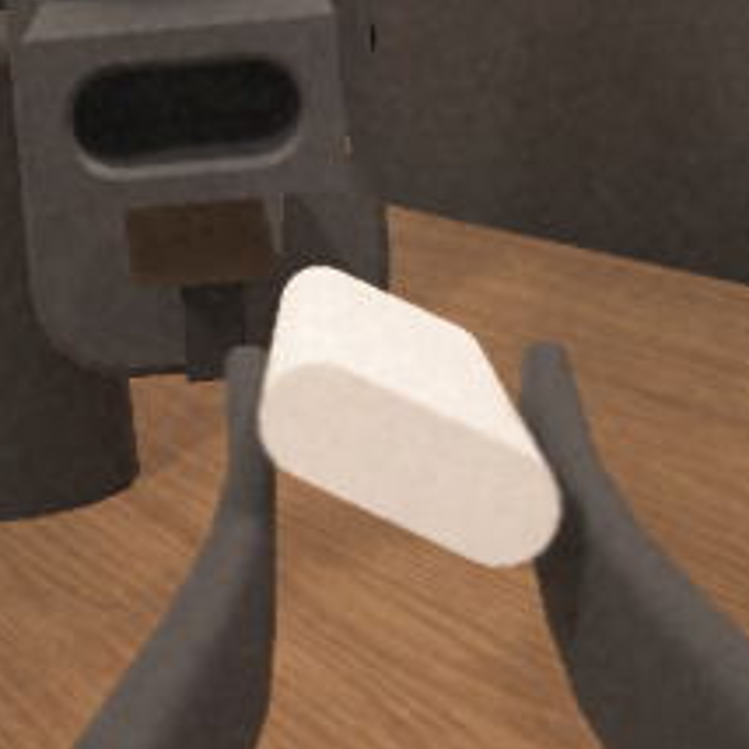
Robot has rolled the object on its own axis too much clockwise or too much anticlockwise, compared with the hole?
clockwise
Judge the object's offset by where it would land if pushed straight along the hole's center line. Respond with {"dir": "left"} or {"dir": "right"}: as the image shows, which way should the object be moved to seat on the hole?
{"dir": "left"}
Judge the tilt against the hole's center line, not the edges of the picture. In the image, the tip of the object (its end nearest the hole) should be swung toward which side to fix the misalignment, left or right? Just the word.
left
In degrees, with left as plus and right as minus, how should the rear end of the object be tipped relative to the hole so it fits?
-3°
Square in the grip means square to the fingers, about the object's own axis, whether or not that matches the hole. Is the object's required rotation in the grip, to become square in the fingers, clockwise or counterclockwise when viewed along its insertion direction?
Counterclockwise
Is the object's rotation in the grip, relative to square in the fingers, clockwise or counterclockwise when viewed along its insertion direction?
Clockwise
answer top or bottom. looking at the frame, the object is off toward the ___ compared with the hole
bottom
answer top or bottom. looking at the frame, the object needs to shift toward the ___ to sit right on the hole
top
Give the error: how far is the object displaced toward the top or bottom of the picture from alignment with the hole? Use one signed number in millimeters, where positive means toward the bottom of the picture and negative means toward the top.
+23.2 mm
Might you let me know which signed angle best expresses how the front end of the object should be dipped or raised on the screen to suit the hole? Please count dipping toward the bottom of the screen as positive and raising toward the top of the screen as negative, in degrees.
-10°
